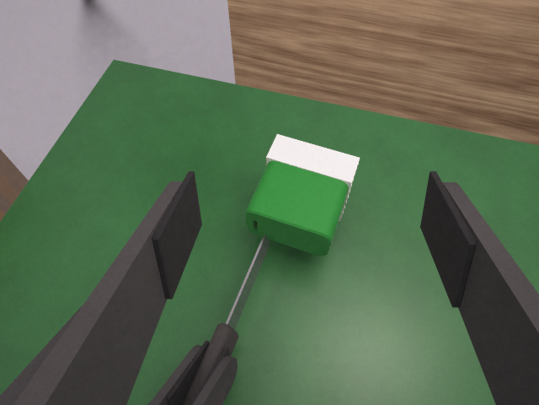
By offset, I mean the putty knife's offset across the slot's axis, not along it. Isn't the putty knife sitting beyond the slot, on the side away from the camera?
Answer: Yes
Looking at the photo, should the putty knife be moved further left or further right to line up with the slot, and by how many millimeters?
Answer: Further left, 11.3 mm
